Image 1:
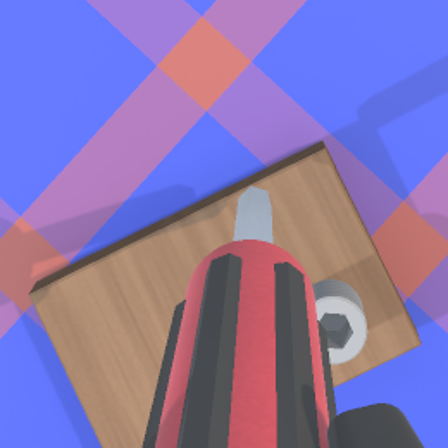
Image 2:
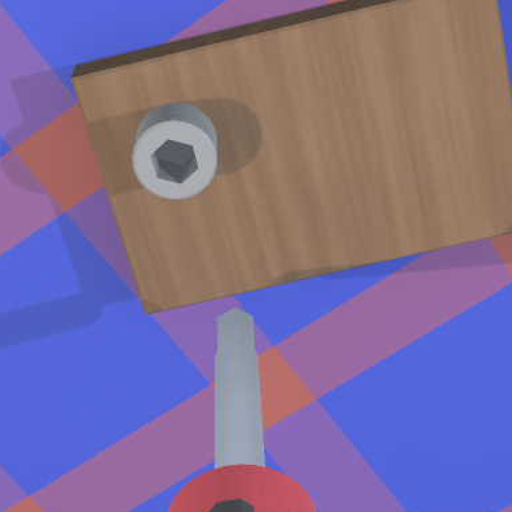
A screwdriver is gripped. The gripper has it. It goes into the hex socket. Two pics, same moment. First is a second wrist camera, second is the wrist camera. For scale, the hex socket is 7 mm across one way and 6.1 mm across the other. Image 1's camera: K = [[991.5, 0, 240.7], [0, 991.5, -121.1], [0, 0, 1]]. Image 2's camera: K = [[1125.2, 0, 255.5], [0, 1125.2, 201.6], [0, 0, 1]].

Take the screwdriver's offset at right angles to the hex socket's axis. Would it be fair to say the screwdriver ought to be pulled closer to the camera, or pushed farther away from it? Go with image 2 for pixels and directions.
pulled

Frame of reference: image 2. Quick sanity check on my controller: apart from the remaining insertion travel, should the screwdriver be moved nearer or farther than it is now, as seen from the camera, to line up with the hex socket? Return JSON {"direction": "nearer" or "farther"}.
{"direction": "nearer"}

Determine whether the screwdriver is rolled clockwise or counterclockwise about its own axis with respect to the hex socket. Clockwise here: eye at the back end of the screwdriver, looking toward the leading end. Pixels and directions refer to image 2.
clockwise

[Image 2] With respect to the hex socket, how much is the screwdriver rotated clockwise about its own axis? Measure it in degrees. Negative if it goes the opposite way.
12.1

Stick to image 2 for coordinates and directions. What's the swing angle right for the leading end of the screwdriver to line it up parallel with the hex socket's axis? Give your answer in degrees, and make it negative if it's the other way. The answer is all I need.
0.0

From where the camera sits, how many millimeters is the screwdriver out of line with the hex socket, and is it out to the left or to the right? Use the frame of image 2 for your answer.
9.2 mm, to the right

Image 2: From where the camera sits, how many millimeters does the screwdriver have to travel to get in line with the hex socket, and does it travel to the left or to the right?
9.2 mm, to the left
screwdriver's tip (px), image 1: (255, 202)
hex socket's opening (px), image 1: (333, 331)
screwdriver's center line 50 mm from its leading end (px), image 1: (249, 320)
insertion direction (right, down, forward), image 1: [0.03, 0.03, 1.00]
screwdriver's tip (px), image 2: (235, 324)
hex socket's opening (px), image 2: (174, 161)
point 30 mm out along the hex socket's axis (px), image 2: (165, 256)
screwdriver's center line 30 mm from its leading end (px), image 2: (239, 445)
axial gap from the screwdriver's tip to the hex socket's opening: 0.15 cm
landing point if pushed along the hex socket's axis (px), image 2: (235, 319)
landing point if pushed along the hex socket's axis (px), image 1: (255, 199)
